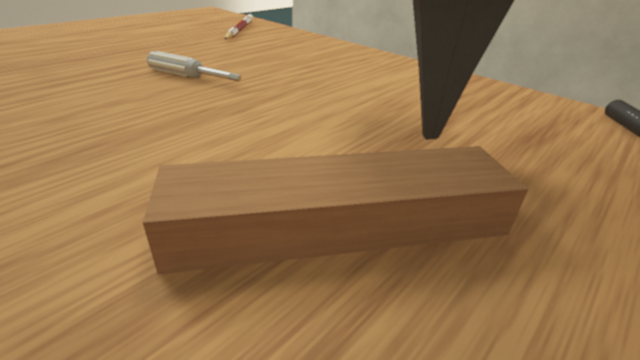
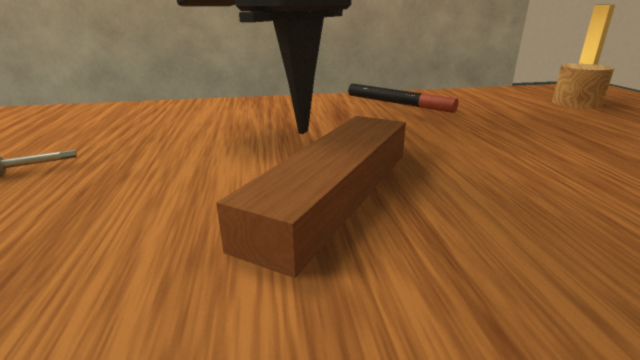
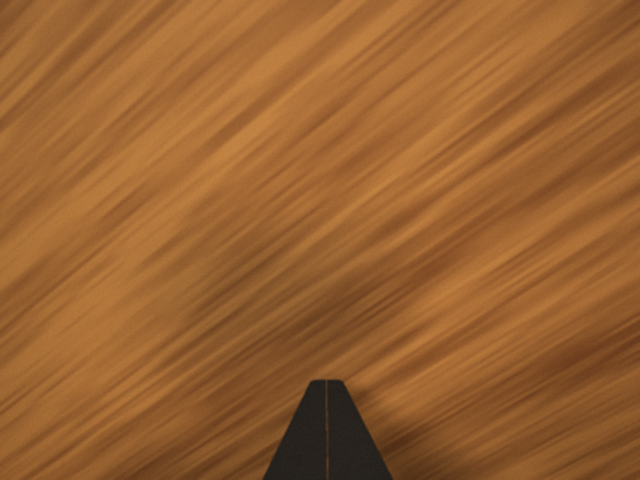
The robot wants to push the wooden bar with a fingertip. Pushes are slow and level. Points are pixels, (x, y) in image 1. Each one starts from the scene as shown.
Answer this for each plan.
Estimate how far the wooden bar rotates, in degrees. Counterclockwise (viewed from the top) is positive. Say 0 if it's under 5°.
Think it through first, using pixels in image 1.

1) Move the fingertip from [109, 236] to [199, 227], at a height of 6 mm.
Center of mass: [340, 201]
The line of the push goes through the center of mass.
That leaves almost no lever to turn it.
Answer: 0

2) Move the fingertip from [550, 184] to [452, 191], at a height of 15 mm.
Center of mass: [340, 201]
Looking along the push, its line passes 1 mm right of the center of mass.
That leaves almost no lever to turn it.
Answer: 0
